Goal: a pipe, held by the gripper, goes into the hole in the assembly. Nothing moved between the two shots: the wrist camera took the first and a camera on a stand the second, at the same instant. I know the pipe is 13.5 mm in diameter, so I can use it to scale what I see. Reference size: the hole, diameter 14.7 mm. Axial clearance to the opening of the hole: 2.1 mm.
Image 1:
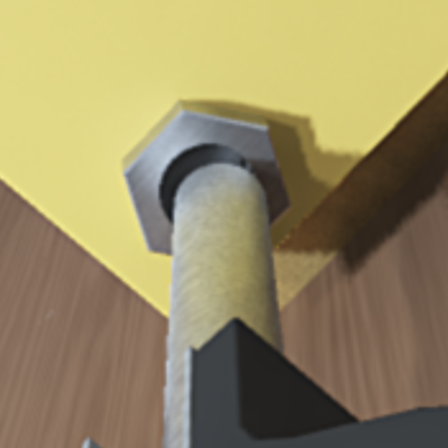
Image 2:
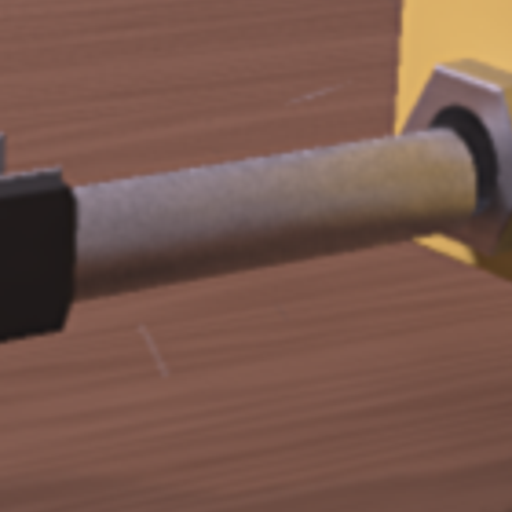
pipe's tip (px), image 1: [220, 205]
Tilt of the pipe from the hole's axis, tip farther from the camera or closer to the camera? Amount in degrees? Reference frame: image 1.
closer, 3.9 degrees
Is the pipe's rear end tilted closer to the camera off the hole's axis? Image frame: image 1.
no
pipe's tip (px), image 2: [447, 180]
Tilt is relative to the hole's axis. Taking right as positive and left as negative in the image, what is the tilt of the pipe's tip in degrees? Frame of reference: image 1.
6.7°
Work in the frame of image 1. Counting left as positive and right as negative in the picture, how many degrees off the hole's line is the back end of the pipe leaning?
6.7°
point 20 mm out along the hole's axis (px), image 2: [339, 189]
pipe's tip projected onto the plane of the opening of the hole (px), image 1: [219, 200]
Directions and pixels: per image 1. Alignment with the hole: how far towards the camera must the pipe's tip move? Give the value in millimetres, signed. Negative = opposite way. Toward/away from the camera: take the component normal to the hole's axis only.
+2.0
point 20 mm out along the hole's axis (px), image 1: [223, 242]
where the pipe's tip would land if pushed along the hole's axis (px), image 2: [459, 177]
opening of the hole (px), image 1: [208, 190]
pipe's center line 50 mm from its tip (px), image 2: [93, 242]
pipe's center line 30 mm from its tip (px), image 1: [224, 315]
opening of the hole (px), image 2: [460, 160]
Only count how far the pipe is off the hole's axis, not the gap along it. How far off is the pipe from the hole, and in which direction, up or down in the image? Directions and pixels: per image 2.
2.1 mm down
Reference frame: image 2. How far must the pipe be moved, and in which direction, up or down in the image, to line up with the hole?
2.1 mm up
